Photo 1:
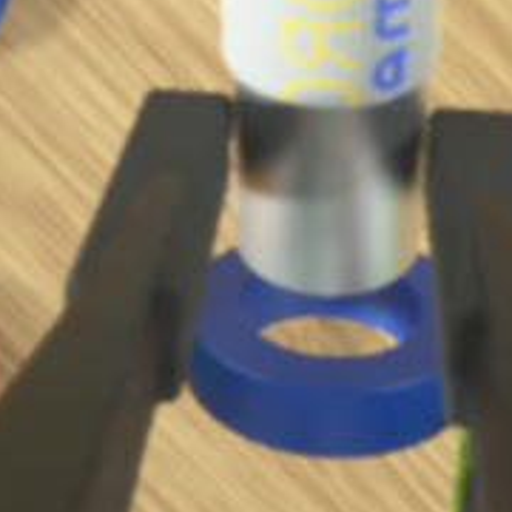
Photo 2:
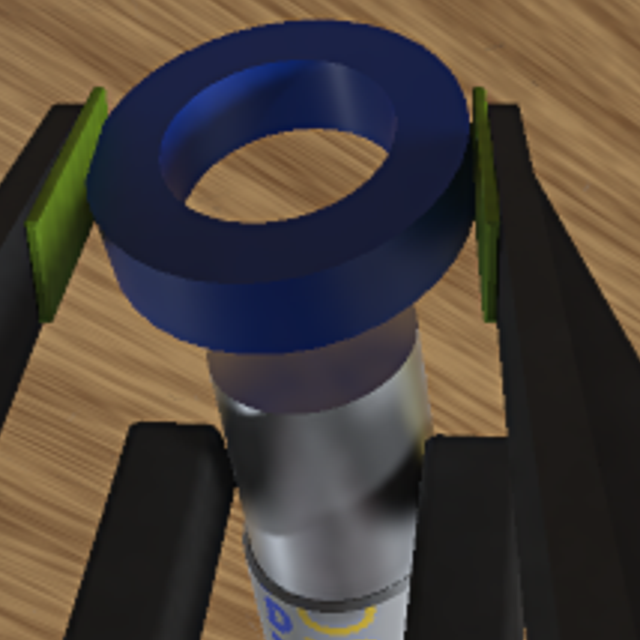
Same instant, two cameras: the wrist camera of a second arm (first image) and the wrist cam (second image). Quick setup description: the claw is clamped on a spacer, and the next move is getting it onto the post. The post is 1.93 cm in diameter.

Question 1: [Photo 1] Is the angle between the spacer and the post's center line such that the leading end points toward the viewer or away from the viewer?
away
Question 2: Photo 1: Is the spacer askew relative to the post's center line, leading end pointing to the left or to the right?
right
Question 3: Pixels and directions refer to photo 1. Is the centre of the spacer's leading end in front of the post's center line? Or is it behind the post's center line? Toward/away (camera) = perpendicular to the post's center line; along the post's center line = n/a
behind
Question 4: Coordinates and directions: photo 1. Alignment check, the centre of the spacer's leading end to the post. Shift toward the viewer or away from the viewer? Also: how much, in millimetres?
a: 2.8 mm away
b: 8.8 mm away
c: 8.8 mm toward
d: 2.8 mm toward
d
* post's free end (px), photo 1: (327, 233)
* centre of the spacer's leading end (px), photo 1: (330, 303)
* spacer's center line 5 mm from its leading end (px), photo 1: (328, 341)
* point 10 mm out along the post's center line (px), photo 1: (326, 305)
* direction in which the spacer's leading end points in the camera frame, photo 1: [0.01, -0.92, -0.39]
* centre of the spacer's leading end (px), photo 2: (294, 205)
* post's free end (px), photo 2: (312, 335)
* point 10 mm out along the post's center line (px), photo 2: (295, 245)
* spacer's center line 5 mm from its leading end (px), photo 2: (284, 164)
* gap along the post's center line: 12.2 mm
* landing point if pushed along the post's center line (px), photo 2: (314, 314)
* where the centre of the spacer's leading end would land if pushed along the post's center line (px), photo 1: (332, 216)
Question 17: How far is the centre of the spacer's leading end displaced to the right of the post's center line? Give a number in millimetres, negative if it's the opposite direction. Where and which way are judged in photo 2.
+0.5
